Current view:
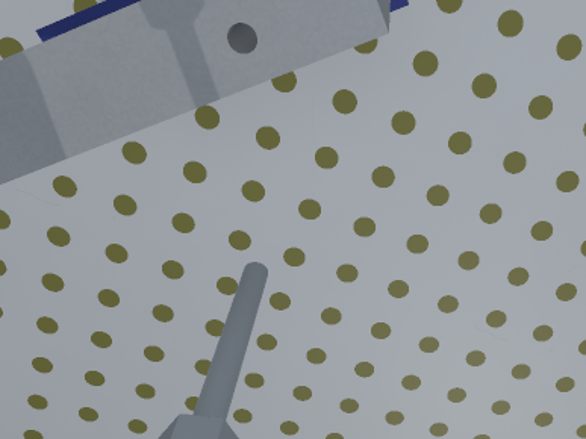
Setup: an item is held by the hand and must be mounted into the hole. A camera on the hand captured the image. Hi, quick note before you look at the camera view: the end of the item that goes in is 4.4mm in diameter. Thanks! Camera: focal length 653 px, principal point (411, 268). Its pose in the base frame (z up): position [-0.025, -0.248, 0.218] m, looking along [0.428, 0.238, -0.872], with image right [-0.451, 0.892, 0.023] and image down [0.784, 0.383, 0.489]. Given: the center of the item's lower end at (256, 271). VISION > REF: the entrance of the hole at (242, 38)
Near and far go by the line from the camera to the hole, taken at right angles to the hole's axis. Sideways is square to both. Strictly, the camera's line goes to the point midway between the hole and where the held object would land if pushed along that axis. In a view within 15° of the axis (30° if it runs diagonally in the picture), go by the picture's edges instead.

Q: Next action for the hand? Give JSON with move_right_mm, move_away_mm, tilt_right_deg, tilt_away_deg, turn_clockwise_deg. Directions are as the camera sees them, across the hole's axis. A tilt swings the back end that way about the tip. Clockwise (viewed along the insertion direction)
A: {"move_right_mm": -20.4, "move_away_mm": -33.2, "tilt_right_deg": -2, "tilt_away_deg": -3, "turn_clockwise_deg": 0}
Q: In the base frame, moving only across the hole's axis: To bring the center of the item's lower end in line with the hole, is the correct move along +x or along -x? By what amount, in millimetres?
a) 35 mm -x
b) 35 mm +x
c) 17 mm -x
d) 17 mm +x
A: a
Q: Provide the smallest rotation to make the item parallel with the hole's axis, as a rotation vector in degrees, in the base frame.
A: [2, -3, 0]
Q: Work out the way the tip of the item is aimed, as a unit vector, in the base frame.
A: [-0.06, -0.03, -1.00]
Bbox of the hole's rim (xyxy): [227, 22, 257, 53]
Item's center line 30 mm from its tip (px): (219, 387)
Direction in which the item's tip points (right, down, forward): [-0.02, -0.55, 0.84]
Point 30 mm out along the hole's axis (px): (191, 84)
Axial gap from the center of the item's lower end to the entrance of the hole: 7 mm
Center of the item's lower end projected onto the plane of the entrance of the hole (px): (262, 253)
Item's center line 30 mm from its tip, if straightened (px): (216, 376)
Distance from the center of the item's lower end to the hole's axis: 39 mm
